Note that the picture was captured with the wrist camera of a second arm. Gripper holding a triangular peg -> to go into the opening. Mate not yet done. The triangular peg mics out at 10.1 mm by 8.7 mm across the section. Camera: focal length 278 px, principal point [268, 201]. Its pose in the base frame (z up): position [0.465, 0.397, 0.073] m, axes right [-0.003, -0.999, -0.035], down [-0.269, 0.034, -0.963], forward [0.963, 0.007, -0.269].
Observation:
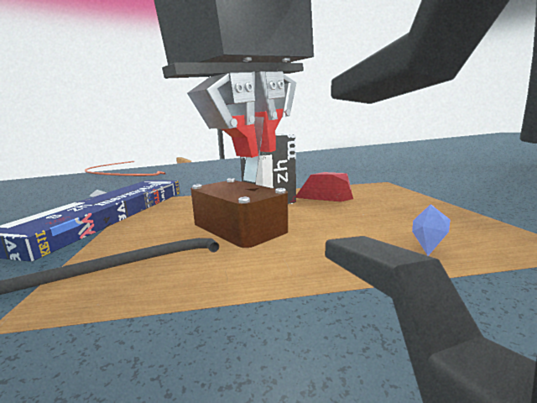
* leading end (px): [251, 181]
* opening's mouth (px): [253, 189]
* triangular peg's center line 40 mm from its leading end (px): [259, 124]
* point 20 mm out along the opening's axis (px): [251, 161]
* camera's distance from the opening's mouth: 20.0 cm
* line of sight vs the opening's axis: 77°
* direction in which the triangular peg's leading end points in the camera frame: [-0.14, 0.98, 0.14]
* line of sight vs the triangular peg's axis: 86°
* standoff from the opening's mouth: 5.8 mm
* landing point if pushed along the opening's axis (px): [251, 189]
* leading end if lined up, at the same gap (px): [252, 181]

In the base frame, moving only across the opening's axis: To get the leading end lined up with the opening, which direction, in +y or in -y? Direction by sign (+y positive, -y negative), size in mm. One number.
-0.8

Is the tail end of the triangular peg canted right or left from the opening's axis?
right

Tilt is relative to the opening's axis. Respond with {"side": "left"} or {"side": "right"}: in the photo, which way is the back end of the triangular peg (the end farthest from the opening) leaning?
{"side": "right"}

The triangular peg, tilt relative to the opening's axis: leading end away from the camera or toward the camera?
toward

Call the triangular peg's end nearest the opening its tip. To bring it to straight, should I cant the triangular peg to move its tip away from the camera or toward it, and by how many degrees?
Tip away from the camera, 7°

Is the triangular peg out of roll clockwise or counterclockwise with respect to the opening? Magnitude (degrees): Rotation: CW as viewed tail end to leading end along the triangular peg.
Can't tell exactly from this view: probably between 5° counterclockwise and 38° counterclockwise. A closer look or another angle would help.

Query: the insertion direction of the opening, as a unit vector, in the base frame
[0.00, 0.00, -1.00]

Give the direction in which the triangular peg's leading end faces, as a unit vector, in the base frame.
[-0.13, 0.18, -0.98]

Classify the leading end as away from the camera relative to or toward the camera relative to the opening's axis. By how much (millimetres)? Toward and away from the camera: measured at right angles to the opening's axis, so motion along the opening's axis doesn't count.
Hard to tell from this view: probably between 10.0 mm toward and 4.0 mm away. A closer look or another angle would help.

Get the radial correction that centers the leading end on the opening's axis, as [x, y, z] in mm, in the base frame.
[-1.4, -0.8, 0.0]
